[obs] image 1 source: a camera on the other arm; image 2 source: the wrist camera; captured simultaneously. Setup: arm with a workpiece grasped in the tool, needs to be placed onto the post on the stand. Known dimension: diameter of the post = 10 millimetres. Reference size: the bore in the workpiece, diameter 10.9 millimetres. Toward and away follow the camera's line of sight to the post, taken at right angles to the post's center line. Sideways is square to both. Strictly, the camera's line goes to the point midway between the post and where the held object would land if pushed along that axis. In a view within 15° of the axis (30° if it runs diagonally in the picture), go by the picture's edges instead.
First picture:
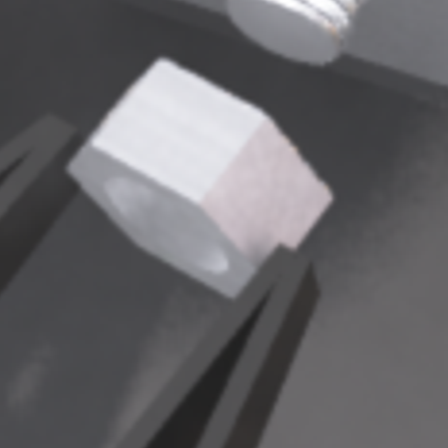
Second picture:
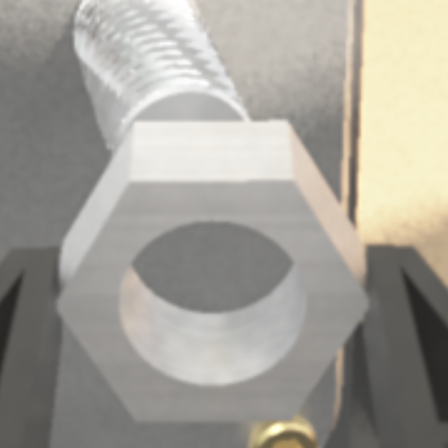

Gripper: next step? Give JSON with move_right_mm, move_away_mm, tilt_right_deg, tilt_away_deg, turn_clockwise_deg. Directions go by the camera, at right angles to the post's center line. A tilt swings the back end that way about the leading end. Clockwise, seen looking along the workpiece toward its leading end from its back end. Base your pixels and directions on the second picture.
{"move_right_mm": 0.4, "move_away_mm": -1.1, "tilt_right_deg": 9, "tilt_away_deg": 6, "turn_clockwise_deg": 0}
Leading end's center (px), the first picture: [232, 139]
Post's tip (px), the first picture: [281, 29]
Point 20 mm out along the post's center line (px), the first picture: [171, 251]
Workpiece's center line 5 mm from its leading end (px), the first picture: [193, 189]
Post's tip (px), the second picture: [185, 152]
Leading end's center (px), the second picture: [212, 237]
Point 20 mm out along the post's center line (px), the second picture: [247, 309]
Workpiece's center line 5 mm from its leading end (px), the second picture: [212, 275]
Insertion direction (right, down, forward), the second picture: [-0.19, -0.43, 0.88]
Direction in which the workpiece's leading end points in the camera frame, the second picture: [0.00, -0.40, 0.92]
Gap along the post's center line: 10 mm
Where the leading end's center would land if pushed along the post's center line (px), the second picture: [184, 168]
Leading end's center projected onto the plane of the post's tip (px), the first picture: [283, 36]
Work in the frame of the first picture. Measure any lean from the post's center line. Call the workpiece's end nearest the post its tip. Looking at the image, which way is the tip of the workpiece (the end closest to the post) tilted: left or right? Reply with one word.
right
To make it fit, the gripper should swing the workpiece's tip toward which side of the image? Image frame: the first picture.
Left
